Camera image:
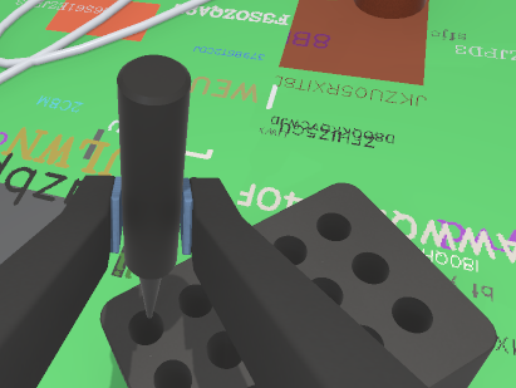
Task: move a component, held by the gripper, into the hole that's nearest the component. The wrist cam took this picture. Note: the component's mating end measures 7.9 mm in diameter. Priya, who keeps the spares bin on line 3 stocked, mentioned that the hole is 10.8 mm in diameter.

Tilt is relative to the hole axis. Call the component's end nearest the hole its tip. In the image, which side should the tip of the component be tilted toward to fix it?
Right
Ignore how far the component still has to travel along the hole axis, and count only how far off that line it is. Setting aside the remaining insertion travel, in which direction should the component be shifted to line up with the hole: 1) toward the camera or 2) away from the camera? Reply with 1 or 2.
1
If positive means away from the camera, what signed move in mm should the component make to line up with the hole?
-1.5 mm
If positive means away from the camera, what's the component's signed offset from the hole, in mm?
+1.5 mm
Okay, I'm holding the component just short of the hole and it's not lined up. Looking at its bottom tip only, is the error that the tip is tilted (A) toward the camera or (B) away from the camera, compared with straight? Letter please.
B
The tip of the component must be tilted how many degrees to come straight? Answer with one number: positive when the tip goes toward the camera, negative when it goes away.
+2°
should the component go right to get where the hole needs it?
no
